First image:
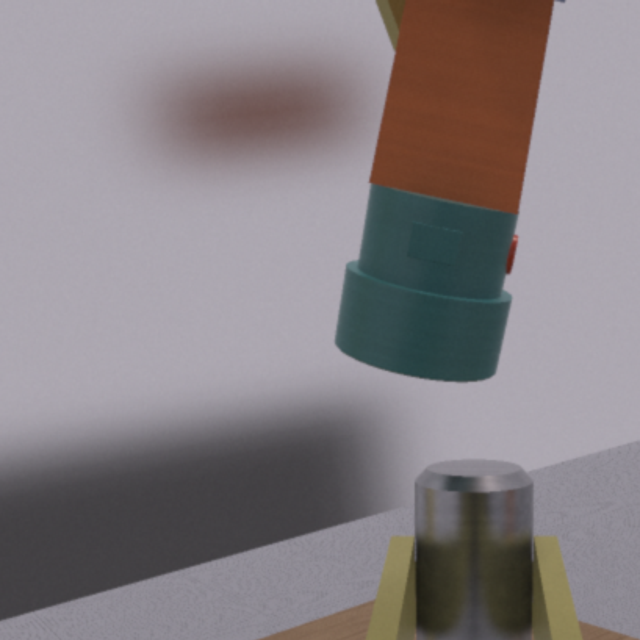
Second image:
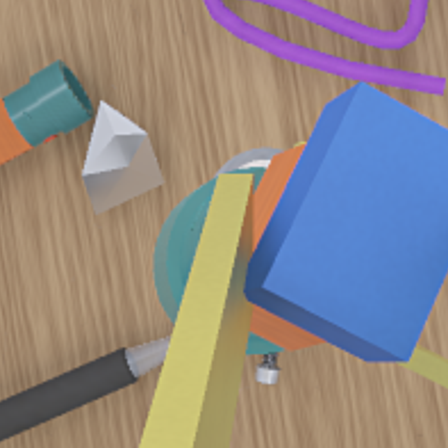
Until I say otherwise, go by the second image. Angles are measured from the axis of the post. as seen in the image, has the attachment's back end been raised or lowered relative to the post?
it's been raised.
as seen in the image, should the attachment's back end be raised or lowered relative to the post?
it should be lowered.
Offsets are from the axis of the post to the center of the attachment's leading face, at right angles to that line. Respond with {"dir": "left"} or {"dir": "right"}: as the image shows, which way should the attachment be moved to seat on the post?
{"dir": "right"}
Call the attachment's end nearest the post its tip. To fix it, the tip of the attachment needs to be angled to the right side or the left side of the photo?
It needs to be angled to the right side.
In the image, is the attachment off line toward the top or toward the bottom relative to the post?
Toward the bottom
